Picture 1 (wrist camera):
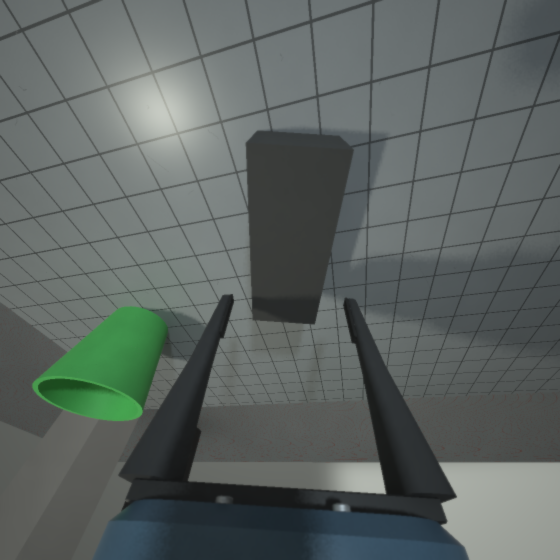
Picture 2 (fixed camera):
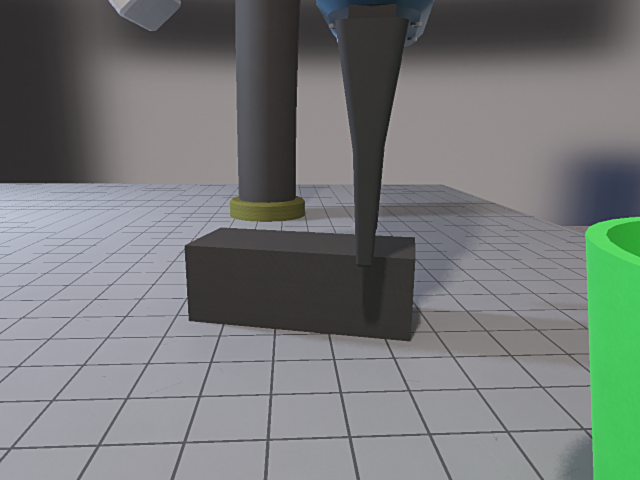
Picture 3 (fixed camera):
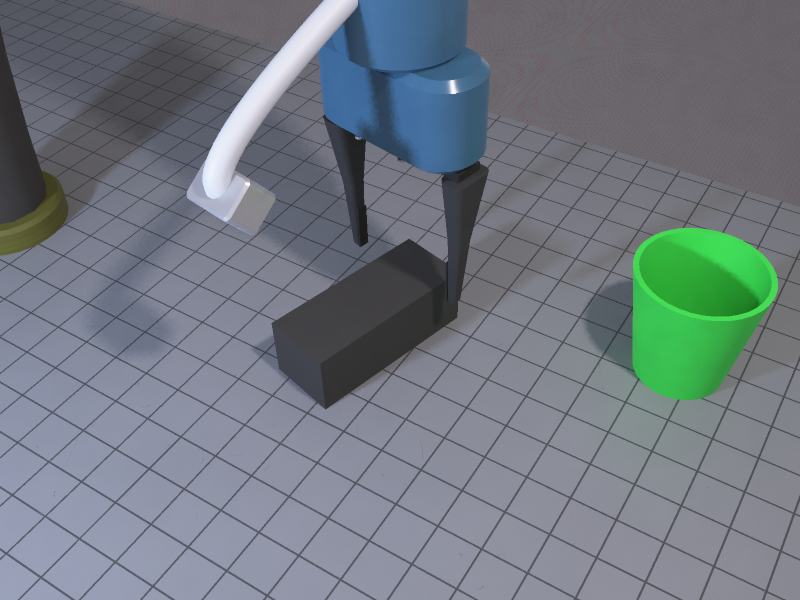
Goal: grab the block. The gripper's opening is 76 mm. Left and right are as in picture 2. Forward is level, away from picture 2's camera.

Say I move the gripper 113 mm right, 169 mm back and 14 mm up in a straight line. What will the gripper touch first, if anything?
The cup
